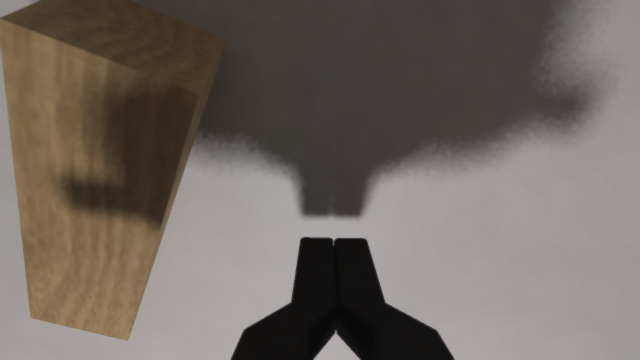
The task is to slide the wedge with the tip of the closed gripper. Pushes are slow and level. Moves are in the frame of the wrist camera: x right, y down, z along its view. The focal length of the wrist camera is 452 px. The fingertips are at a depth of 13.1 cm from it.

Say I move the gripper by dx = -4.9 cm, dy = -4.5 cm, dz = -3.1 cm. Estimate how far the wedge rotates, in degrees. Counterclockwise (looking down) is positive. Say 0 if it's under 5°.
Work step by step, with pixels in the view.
The push goes from (332, 255) to (115, 76).
In the view, it goes mostly left.
The center of mass is at (108, 179). Projected to the push's height, it's at (104, 185).
The push's line passes above the center of mass.
Pushing left, above the center of mass, turns it counterclockwise.
Answer: 26

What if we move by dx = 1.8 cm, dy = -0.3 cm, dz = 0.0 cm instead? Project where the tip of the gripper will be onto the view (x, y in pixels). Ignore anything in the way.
(396, 243)
